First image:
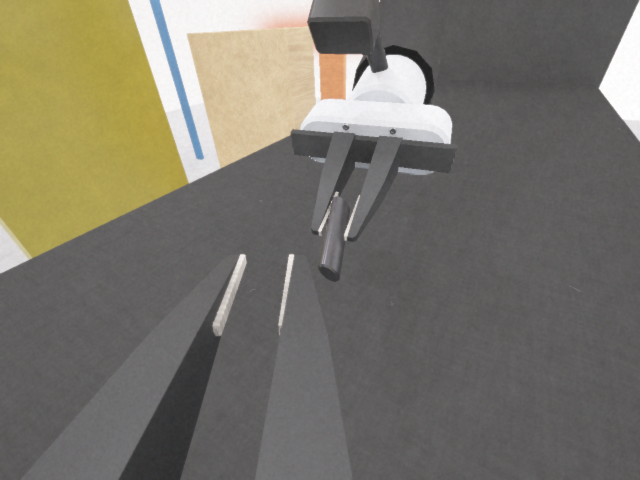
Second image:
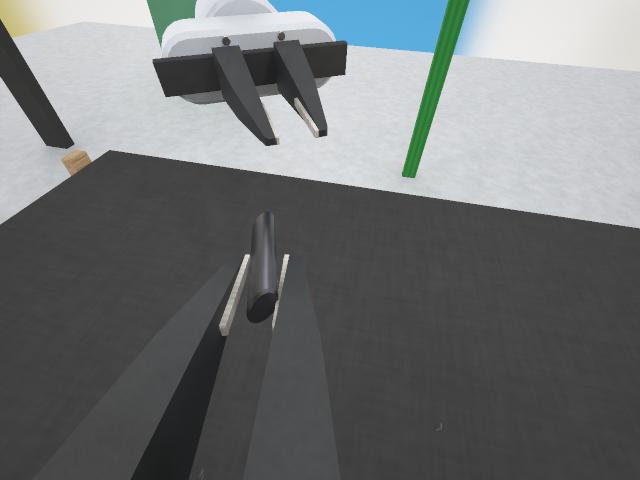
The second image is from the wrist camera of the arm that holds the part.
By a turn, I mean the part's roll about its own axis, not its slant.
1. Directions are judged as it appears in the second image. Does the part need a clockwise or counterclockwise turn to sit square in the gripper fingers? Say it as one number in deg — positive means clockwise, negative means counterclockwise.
-29

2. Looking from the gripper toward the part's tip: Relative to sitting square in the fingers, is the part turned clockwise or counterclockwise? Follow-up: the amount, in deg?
29° clockwise

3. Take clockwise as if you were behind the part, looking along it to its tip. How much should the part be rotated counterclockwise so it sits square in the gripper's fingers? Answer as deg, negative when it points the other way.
29

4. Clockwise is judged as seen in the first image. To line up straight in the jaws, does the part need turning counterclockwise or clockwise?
clockwise

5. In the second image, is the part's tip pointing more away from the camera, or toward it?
away
